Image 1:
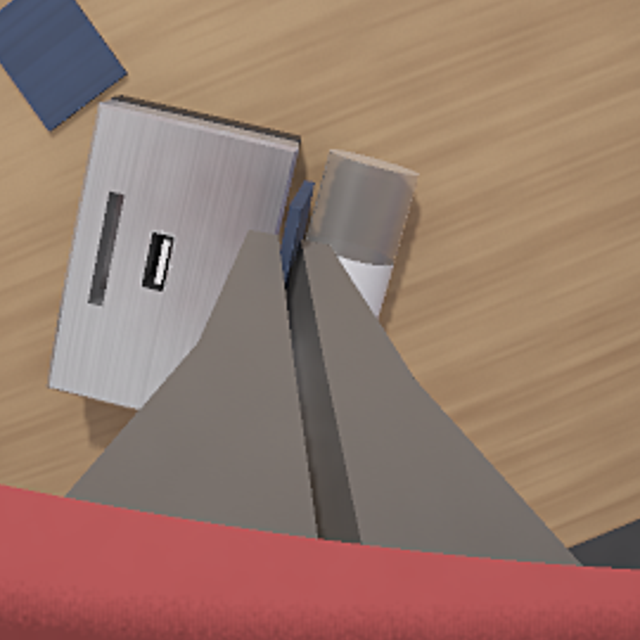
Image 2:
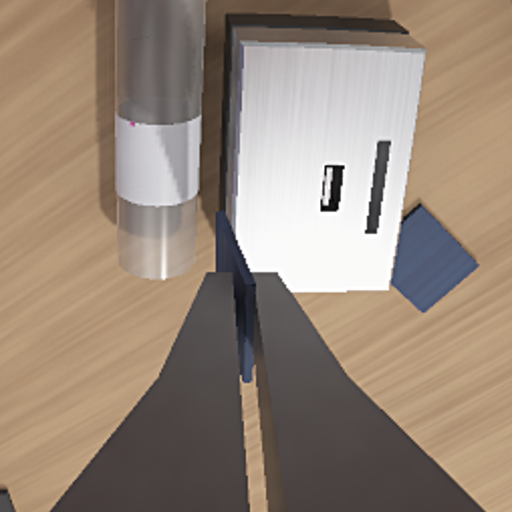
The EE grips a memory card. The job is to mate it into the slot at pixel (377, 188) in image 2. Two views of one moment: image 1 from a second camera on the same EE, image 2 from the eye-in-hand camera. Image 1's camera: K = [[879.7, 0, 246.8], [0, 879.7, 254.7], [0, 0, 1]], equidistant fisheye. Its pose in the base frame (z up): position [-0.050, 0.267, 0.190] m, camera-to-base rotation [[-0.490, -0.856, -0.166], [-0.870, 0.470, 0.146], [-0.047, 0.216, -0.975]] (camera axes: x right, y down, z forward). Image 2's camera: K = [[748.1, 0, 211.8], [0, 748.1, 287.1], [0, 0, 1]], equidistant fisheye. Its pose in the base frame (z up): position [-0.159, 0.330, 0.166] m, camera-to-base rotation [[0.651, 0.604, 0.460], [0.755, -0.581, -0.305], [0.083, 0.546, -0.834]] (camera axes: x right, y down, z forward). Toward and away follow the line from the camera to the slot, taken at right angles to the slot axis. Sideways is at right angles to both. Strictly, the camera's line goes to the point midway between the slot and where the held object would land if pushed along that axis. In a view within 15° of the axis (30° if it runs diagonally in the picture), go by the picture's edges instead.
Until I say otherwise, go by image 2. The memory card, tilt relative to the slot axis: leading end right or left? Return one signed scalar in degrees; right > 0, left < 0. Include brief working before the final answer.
Leading end at (219,256)
30 mm back along its center line: (247,330)
If it were straight, that would be at (233,333)
The difference has a component of 13.8 px right
At about 4.96 px/mm, that's 13.8 / 4.96 = 2.8 mm
Its rear end leans asin(2.8 / 30) = 5° that way, so its leading end points left
Final answer: -5
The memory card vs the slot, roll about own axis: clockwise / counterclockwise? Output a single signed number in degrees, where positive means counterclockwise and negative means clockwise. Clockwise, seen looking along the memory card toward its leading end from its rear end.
2
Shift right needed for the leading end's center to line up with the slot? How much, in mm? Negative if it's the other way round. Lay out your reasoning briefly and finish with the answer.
Leading end at (219,256), slot at (377,188)
Gap along the axis ≈ 8.6 mm
Pushed straight in, it lands at (216,238)
Its miss has a component of 169.1 px left
Scale that way ≈ 4.12 px/mm
Offset = 169.1 / 4.12 = 41.0 mm
Final answer: 41.0
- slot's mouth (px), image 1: (105,249)
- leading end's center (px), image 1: (297,239)
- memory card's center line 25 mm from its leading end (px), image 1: (285,267)
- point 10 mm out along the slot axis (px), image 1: (95,260)
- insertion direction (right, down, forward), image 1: [0.05, -0.22, 0.98]
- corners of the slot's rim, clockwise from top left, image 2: (377,140), (391,140), (377,233), (364,234)
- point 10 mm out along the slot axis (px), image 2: (389,207)
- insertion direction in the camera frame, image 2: [-0.08, -0.55, 0.83]
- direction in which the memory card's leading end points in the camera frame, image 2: [-0.18, -0.53, 0.83]
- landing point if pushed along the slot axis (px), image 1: (297,231)
